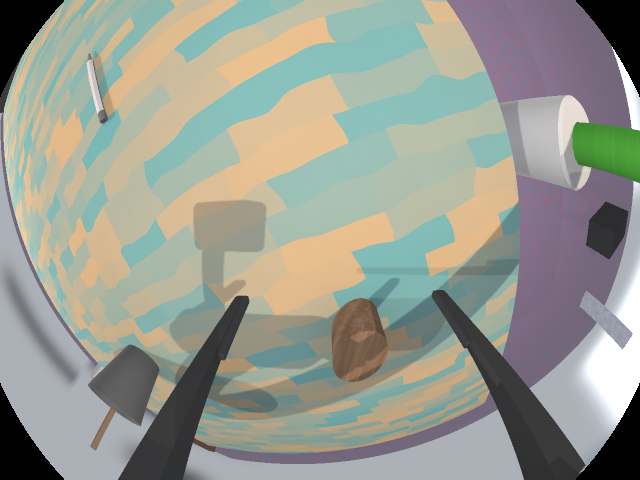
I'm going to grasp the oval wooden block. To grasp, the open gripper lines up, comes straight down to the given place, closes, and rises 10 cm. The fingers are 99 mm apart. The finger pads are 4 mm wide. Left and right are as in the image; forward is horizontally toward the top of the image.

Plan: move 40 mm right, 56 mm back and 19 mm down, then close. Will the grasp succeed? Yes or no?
Yes

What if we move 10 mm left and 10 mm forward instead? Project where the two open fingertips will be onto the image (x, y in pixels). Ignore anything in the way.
(228, 282) and (419, 279)
